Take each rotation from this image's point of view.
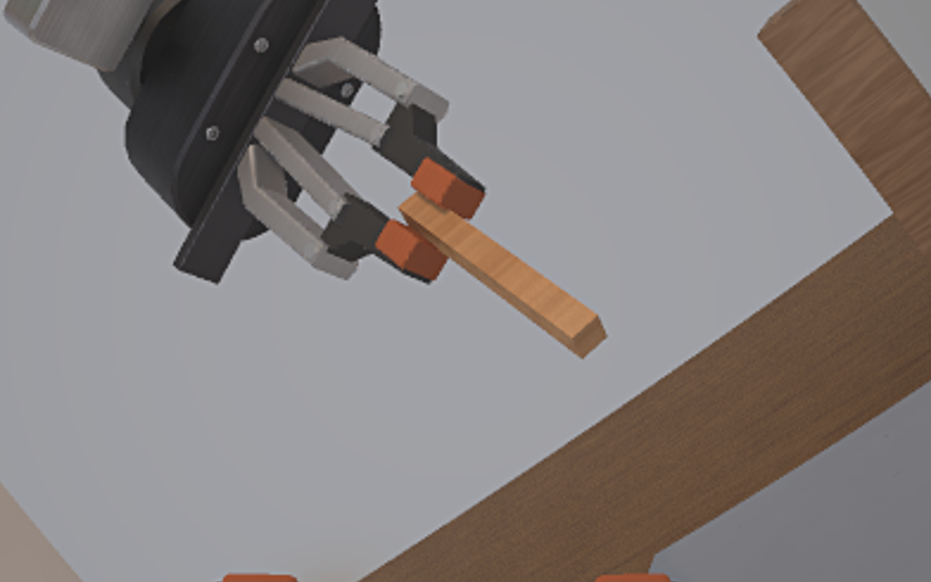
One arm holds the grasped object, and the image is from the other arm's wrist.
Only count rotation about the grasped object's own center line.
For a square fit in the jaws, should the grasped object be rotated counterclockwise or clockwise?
counterclockwise
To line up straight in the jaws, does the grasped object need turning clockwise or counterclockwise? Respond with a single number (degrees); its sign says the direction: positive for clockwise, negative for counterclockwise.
-27
